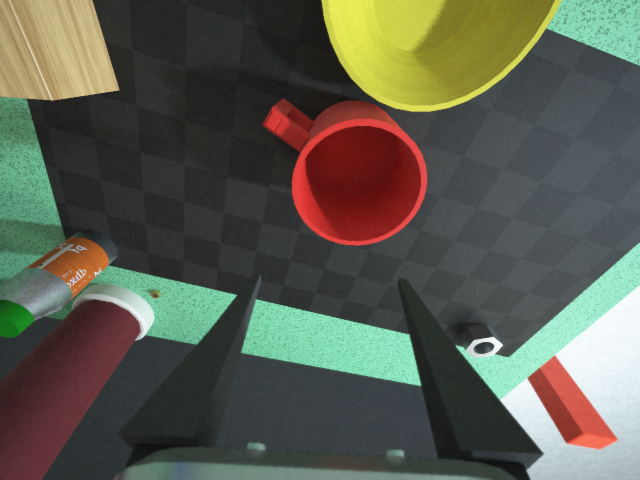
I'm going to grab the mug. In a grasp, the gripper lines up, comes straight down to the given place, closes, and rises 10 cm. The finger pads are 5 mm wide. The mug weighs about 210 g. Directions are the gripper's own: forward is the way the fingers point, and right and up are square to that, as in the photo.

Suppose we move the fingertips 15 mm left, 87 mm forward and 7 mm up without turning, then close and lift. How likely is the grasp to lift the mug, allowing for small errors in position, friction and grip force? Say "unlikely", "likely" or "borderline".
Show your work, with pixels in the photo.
Open fingertips: [264, 197] and [358, 198]
Their height above the table: 43 mm
Way in: clear.
The fingers overlap it by 37 mm from their tips.
Width at the pads: 12 mm
Once gripped, the pads press on it head-on.
Weight: about 210 g
Center of mass: [347, 161], 38 mm horizontally from the middle of where it's gripped
The pads can hold that.
Answer: likely

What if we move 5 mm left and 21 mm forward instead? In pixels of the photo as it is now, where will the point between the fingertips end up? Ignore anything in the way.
[321, 255]

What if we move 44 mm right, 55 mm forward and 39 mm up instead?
[401, 174]

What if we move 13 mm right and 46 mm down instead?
[347, 335]

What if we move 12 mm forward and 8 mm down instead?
[328, 276]
